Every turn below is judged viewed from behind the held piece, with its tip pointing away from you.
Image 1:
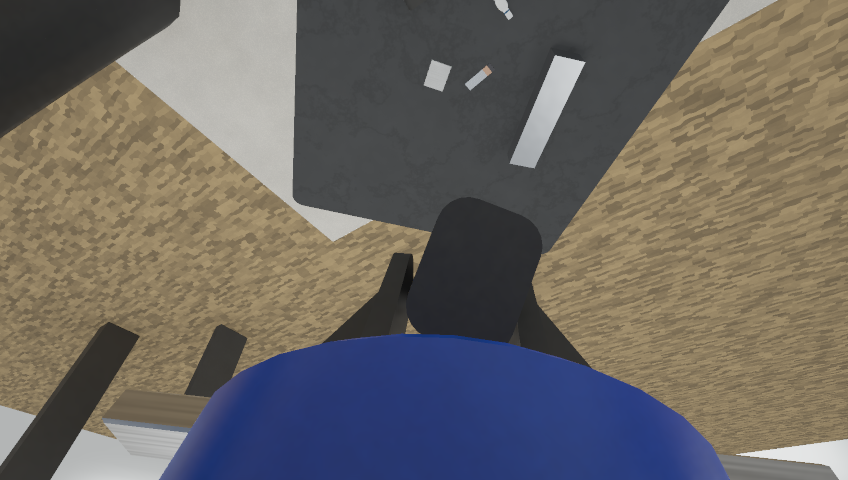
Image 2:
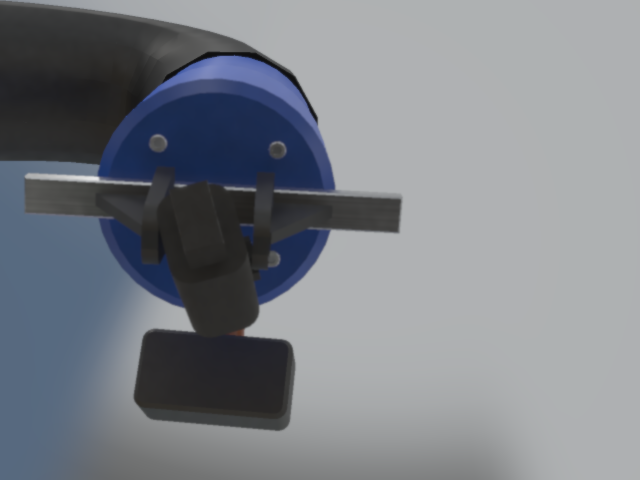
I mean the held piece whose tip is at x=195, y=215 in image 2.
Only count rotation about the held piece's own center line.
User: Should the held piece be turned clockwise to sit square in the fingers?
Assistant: no
